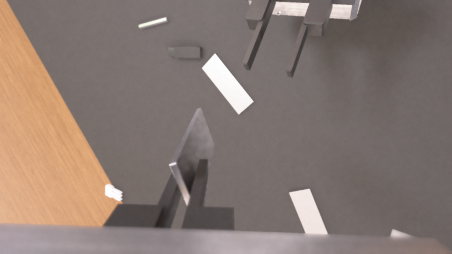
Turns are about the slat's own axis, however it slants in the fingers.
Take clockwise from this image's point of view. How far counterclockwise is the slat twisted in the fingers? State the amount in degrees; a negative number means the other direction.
19.5
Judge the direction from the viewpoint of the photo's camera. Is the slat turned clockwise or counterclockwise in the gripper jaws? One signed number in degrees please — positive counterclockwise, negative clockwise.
19.5
